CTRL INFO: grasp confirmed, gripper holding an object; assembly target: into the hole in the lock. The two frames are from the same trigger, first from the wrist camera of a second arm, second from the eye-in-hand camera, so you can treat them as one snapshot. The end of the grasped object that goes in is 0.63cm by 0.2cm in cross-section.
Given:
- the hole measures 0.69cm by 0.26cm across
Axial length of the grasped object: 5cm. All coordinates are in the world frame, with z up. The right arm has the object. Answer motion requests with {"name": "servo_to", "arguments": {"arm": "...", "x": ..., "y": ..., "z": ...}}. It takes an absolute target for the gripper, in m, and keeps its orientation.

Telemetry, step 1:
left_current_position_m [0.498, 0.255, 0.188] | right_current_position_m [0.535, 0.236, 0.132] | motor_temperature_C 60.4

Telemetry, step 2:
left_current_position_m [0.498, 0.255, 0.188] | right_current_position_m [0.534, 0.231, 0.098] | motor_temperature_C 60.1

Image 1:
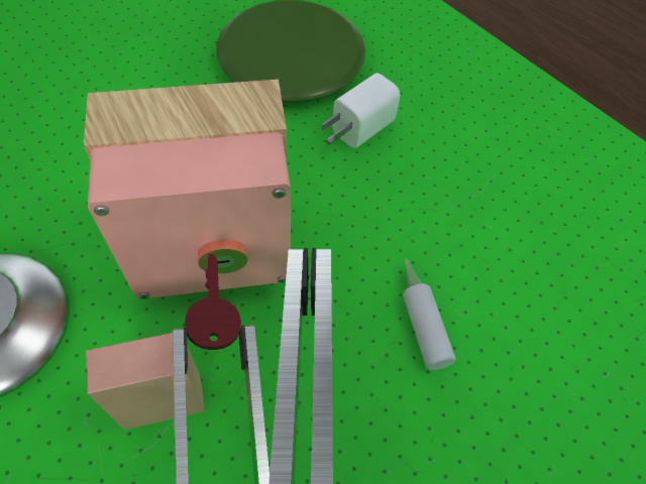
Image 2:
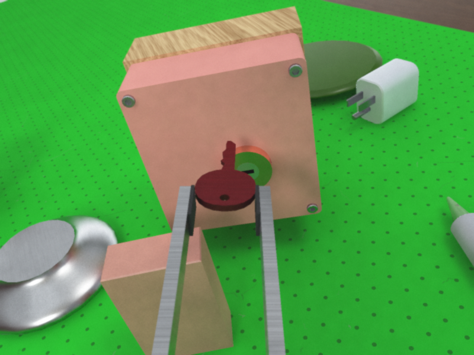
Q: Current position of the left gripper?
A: [0.498, 0.255, 0.188]

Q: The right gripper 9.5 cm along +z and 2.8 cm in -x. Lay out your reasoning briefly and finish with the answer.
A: Now at [0.534, 0.231, 0.098]
Move by [-0.028, 0.000, 0.095]
x: 0.534 - 0.028 = 0.506
y: 0.231 + 0.000 = 0.231
z: 0.098 + 0.095 = 0.193
So: {"name": "servo_to", "arguments": {"arm": "right", "x": 0.506, "y": 0.231, "z": 0.193}}
